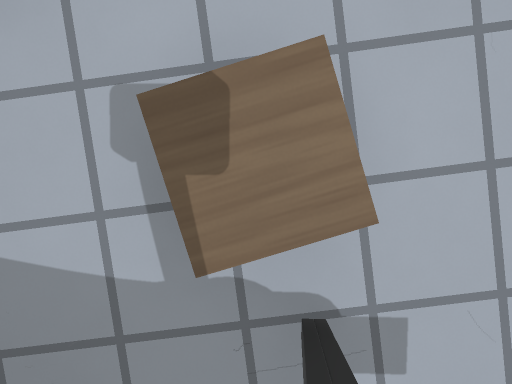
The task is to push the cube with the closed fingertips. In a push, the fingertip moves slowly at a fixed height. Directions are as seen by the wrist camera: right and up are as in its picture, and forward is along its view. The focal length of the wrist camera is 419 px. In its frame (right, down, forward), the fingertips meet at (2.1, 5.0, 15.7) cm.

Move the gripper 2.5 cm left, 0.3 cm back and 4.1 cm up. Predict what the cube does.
It slides, and turns clockwise by about 10° (seen from above).
